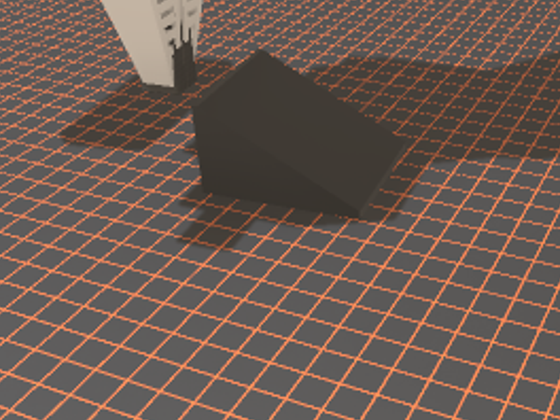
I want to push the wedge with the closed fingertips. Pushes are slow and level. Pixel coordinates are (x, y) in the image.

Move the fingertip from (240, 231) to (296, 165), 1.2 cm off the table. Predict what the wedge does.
It slides, and turns counterclockwise by about 5° (seen from above).
